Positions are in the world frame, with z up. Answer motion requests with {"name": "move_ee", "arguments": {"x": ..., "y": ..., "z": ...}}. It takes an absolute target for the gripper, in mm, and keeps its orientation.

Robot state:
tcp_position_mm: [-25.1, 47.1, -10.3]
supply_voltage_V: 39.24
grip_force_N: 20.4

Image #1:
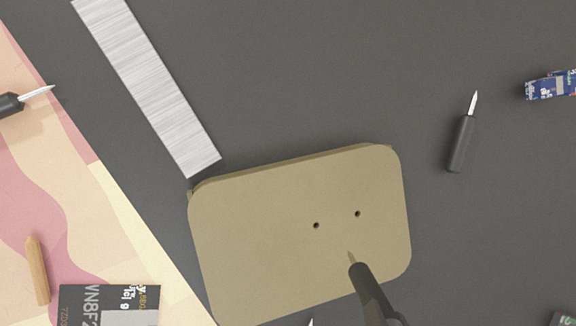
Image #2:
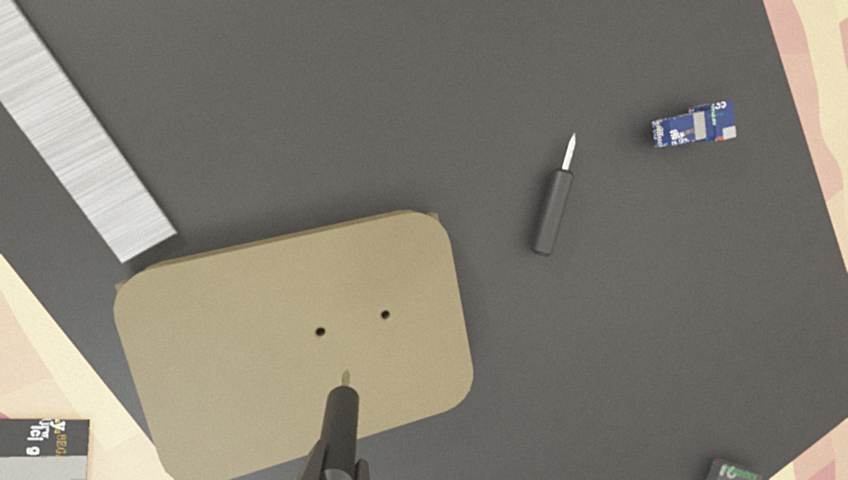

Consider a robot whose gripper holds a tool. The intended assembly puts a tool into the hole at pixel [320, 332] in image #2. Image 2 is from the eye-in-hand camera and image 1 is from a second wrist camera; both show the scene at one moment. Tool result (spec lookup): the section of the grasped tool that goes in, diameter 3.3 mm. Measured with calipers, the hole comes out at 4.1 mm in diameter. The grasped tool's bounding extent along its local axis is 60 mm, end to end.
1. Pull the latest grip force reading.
20.4 N
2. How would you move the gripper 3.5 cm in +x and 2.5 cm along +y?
{"name": "move_ee", "arguments": {"x": 9.9, "y": 72.1, "z": -10.3}}
